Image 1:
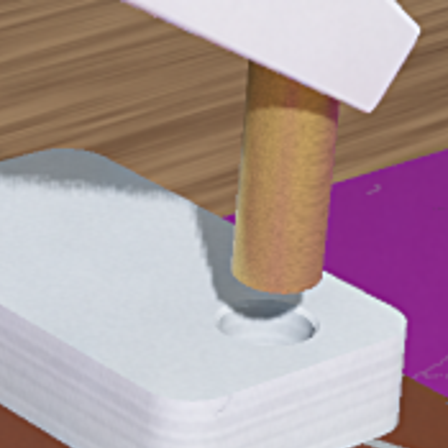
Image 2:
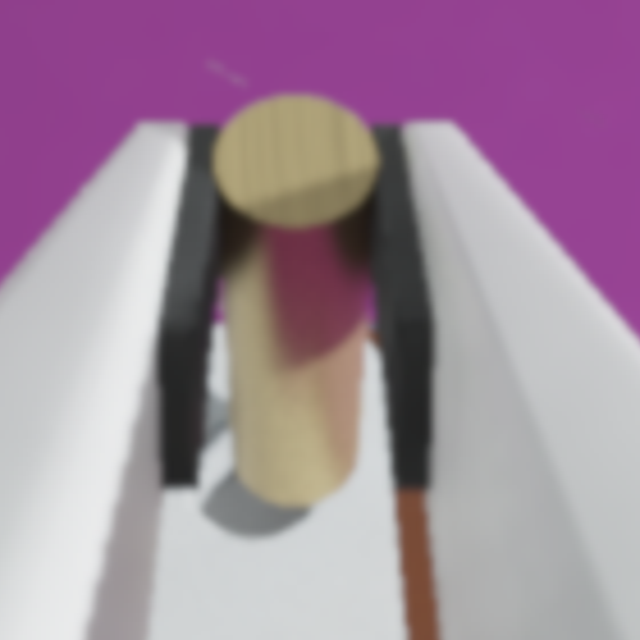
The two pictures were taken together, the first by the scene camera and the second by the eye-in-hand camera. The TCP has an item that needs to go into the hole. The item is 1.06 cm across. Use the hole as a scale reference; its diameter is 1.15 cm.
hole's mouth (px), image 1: [266, 322]
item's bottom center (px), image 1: [276, 271]
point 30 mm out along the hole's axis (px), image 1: [281, 84]
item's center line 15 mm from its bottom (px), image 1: [287, 154]
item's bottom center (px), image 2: [295, 448]
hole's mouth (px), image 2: [254, 475]
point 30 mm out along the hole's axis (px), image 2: [224, 281]
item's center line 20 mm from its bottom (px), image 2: [295, 318]
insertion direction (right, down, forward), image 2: [0.06, 0.58, 0.81]
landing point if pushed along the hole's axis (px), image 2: [301, 497]
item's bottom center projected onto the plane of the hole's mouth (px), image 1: [272, 339]
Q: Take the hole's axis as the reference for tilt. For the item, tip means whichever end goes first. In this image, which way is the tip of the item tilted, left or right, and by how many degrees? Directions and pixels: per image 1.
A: Left, 2 degrees
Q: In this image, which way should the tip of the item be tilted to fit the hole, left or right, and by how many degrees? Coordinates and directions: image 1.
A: Right, 2 degrees
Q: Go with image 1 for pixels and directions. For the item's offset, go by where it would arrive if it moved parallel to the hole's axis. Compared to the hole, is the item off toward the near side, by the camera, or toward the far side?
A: Toward the near side, 4.6 mm.
